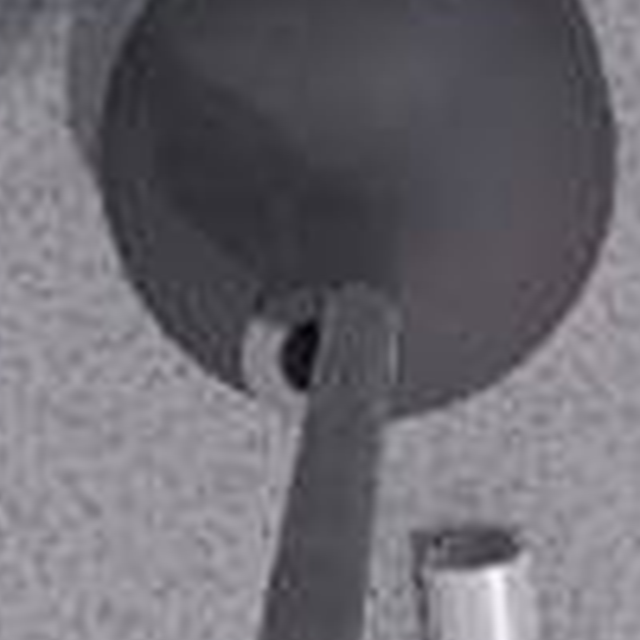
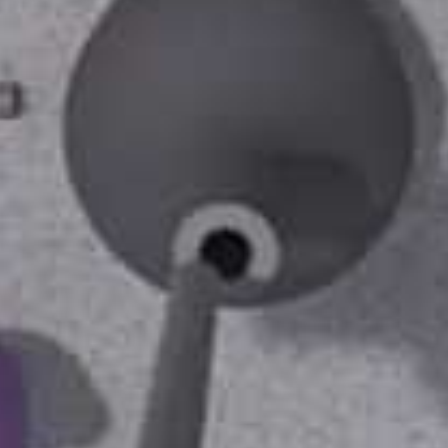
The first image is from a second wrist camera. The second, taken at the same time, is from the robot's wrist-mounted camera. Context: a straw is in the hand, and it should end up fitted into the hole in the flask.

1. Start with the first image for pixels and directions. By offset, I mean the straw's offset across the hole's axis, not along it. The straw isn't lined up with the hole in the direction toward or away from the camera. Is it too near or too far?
Too near
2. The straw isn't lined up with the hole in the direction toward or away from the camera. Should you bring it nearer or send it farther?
Farther
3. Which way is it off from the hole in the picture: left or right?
Right
